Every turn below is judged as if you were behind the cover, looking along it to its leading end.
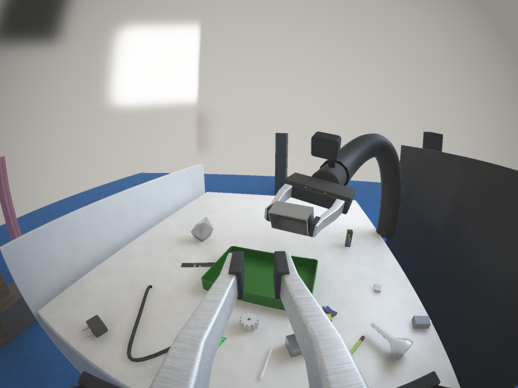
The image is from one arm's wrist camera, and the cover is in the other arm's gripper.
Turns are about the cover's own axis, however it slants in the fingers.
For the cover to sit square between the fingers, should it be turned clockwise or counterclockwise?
Counterclockwise
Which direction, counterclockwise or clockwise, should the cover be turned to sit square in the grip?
Counterclockwise
